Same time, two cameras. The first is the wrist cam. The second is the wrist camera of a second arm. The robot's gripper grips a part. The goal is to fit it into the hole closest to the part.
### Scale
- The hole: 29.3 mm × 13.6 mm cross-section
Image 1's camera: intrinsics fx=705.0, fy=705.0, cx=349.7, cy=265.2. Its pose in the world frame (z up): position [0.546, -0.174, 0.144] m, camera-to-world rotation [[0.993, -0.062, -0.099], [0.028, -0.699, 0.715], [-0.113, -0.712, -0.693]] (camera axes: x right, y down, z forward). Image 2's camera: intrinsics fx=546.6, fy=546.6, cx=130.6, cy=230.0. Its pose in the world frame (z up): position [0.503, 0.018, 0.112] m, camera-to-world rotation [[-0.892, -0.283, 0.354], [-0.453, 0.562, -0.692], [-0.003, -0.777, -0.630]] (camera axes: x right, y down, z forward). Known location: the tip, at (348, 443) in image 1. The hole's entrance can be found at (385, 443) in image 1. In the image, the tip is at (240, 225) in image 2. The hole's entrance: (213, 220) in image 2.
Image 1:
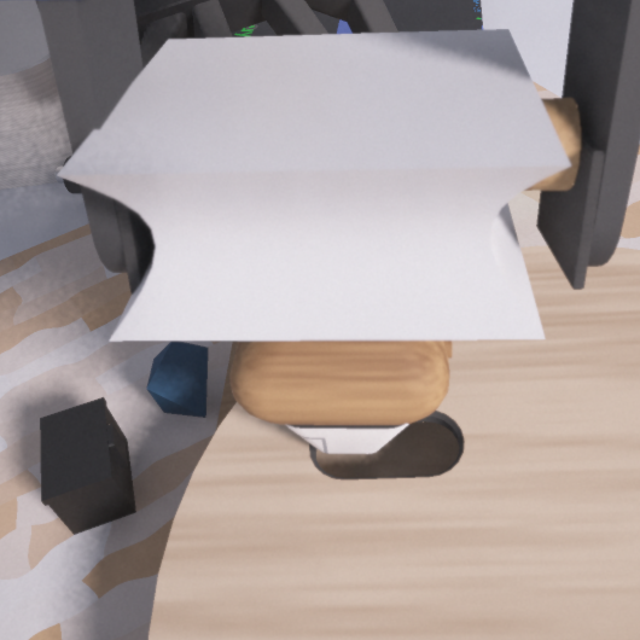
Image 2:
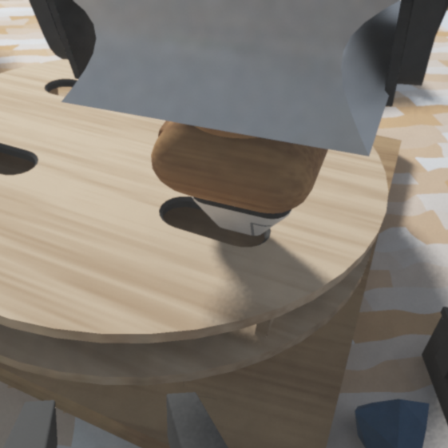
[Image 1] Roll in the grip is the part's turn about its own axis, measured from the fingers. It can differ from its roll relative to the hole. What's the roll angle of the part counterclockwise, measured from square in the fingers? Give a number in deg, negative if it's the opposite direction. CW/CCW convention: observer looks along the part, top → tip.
-2.9
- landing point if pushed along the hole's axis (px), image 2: (239, 227)
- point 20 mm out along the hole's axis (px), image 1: (377, 384)
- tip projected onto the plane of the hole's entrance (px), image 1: (349, 445)
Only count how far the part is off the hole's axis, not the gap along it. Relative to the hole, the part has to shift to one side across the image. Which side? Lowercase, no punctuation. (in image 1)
right
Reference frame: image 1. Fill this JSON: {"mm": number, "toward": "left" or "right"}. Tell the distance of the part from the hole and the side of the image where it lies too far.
{"mm": 7, "toward": "left"}
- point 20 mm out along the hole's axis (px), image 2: (220, 157)
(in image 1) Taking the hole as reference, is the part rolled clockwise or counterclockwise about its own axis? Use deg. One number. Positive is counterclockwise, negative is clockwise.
-0.4
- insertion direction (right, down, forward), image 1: [0.11, 0.71, 0.69]
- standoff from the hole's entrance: 1 mm
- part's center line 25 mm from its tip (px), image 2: (241, 151)
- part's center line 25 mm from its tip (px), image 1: (342, 350)
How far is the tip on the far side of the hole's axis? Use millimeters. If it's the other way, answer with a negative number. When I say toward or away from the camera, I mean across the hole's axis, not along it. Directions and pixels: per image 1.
1
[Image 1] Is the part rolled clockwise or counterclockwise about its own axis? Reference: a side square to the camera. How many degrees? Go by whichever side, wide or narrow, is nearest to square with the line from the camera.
5.8° clockwise
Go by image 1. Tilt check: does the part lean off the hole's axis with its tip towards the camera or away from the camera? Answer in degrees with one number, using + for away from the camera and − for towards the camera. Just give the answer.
-8.6
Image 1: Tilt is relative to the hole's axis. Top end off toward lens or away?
away
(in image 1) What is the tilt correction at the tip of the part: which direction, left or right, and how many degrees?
Right, 5.0°
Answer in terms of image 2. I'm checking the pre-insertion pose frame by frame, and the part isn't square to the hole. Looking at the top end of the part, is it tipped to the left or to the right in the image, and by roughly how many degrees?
To the left, about 5.8°
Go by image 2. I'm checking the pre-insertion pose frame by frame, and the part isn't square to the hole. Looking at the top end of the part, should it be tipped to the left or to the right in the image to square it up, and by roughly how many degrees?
To the right, about 5.8°
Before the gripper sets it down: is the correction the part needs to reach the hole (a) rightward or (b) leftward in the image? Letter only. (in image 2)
b
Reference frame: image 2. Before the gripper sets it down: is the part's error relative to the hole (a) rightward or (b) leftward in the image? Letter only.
a
